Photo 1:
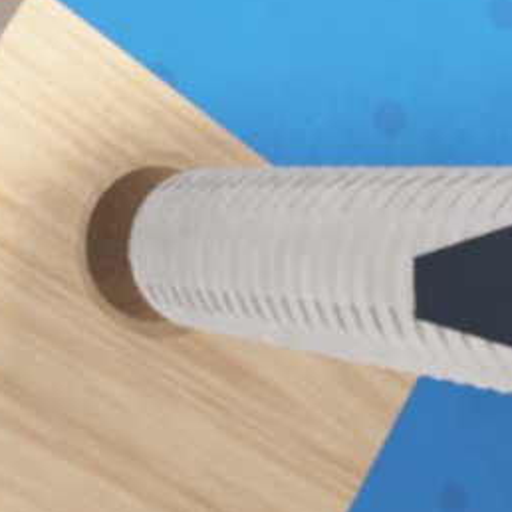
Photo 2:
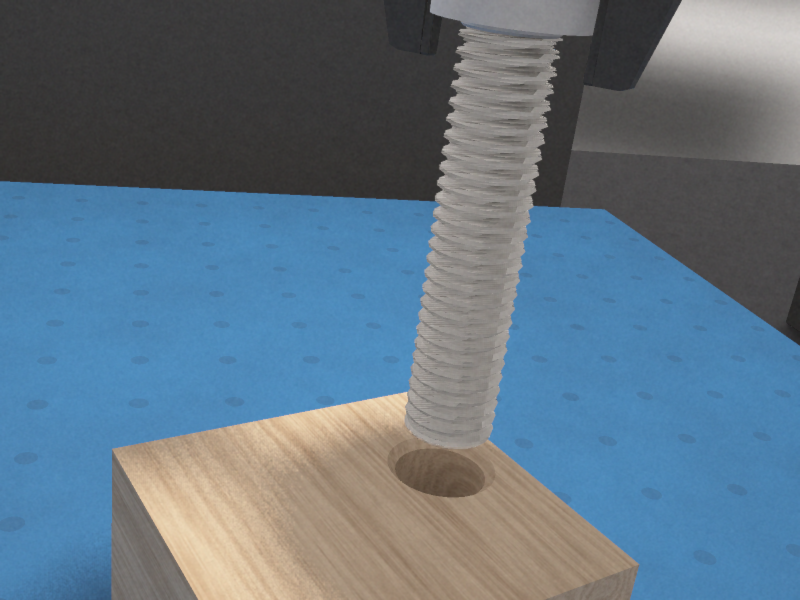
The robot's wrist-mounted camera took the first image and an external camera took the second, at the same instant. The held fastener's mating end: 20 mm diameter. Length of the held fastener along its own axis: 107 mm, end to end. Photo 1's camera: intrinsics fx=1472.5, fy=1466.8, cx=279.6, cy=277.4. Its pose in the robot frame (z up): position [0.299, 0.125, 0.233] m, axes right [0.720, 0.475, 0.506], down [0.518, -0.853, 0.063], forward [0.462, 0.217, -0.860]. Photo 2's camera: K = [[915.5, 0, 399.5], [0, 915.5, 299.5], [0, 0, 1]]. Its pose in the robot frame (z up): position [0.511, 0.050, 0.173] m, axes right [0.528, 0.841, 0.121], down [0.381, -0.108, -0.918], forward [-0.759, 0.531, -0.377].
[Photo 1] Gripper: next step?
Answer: It's lined up and straight, so guide it straight in.
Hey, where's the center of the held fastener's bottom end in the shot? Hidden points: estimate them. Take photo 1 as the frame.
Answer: (199,247)
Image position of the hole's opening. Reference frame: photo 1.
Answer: (164,244)
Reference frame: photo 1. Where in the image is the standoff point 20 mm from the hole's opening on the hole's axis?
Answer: (239,251)
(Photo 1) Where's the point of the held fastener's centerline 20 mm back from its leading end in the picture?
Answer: (281,255)
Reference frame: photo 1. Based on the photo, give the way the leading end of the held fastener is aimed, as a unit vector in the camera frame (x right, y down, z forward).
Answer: [-0.51, -0.06, 0.86]
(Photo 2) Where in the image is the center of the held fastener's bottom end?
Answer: (447,427)
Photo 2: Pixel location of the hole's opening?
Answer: (441,465)
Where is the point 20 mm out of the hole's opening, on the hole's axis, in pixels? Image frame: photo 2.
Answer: (454,387)
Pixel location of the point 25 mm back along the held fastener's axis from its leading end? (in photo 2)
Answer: (463,324)
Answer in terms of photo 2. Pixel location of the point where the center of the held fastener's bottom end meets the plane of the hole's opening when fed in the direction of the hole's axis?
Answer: (441,465)
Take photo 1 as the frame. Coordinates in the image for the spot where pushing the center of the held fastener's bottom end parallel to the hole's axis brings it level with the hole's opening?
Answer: (164,244)
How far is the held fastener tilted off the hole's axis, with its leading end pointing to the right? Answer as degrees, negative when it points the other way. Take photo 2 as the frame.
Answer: 0
